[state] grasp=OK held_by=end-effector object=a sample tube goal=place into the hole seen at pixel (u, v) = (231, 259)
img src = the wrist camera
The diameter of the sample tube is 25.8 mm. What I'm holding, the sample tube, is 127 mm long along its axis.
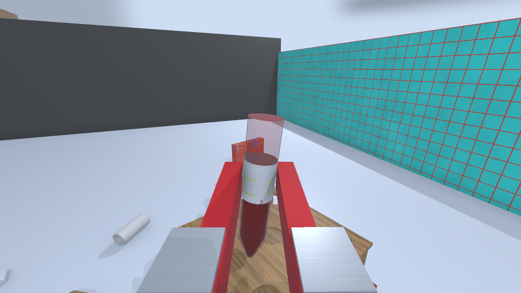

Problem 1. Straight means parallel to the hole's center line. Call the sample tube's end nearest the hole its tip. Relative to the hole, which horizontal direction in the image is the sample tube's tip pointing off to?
Left
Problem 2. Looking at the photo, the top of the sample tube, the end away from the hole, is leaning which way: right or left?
right
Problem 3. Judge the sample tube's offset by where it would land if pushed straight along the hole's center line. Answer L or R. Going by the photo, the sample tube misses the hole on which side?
R
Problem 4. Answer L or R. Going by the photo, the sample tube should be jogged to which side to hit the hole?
L
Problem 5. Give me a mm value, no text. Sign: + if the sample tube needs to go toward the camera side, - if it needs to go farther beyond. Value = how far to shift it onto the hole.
-7.4
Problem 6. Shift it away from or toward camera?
Away
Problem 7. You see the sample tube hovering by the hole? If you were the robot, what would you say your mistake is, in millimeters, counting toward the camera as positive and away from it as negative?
+7.4 mm
